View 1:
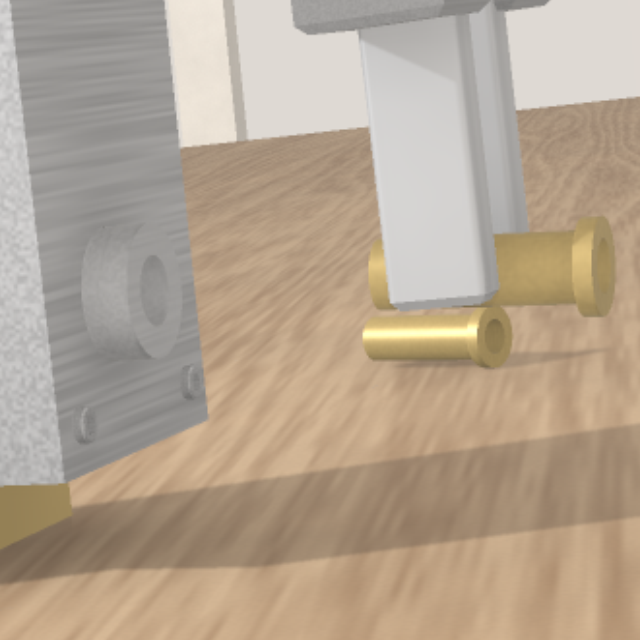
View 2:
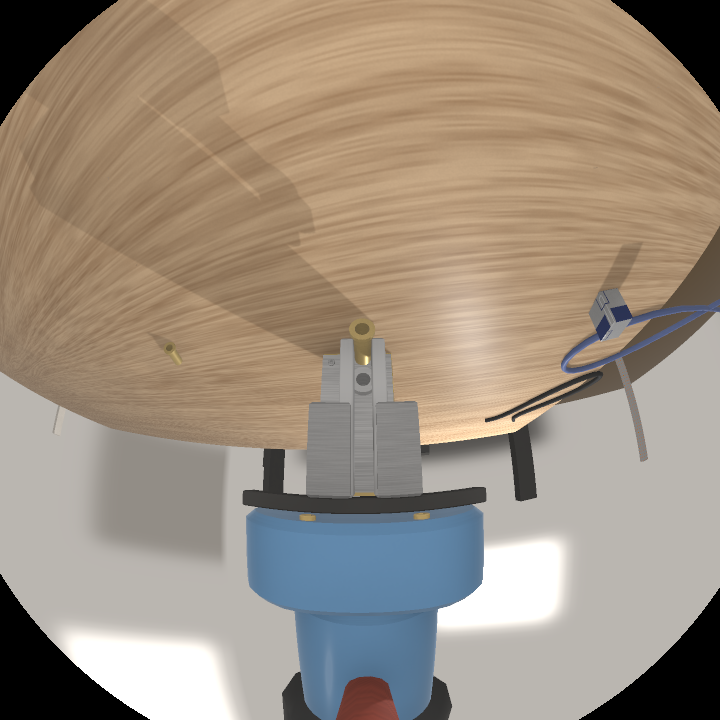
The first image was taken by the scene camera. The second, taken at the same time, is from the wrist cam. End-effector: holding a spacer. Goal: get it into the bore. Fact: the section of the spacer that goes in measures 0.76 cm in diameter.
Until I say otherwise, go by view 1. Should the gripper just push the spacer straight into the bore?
Not yet. Tilt the spacer's back end 2 deg up in the image, pivoting on its tip. Then slide it straight in.
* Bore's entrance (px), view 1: (155, 290)
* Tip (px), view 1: (379, 274)
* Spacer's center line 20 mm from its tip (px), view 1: (567, 267)
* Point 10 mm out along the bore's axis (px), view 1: (238, 284)
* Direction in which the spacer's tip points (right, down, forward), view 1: [-0.88, 0.00, 0.47]
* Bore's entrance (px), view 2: (363, 379)
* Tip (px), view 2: (362, 358)
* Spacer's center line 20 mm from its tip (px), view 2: (362, 334)
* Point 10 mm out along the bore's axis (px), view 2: (363, 372)
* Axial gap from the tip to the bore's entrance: 26.1 mm
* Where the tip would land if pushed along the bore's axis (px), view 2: (363, 379)
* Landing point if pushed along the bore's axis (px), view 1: (155, 291)

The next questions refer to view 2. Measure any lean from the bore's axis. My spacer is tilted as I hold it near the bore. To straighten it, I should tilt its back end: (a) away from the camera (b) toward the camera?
b

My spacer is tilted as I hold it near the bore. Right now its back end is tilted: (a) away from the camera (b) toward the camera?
a
